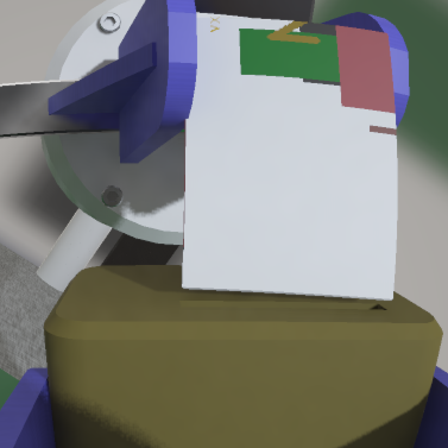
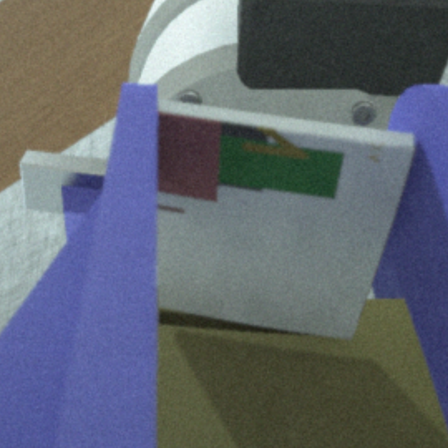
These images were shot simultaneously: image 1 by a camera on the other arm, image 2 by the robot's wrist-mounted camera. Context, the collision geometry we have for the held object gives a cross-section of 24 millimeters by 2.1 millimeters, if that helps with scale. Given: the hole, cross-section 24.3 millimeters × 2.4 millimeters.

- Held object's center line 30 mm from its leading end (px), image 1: (289, 38)
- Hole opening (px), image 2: (255, 325)
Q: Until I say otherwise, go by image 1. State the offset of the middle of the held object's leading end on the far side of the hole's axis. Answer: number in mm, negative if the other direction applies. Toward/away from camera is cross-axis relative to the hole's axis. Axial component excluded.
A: 0.1
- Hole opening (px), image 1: (288, 304)
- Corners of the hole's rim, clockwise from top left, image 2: (159, 310), (350, 322), (352, 336), (156, 324)
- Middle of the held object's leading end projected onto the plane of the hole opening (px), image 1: (288, 304)
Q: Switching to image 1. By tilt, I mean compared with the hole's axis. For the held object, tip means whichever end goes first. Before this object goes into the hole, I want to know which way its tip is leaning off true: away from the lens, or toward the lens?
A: Toward the lens
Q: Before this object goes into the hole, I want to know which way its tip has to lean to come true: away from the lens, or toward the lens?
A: Away from the lens
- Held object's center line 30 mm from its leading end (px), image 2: (281, 139)
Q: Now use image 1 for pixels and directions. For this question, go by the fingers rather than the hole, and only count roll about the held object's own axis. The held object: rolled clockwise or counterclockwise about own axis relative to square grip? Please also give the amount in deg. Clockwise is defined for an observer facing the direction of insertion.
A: Clockwise, 16°
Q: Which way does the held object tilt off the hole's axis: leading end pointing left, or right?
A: Right
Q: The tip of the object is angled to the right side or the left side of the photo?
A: It is angled to the right side.
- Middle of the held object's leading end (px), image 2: (256, 318)
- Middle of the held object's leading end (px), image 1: (289, 293)
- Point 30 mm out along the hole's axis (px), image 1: (296, 32)
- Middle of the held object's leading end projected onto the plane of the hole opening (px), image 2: (254, 325)
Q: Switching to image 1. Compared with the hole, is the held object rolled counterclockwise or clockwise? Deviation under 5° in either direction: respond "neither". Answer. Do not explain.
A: Clockwise
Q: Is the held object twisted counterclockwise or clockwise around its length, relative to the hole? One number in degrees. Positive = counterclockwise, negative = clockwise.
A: -8
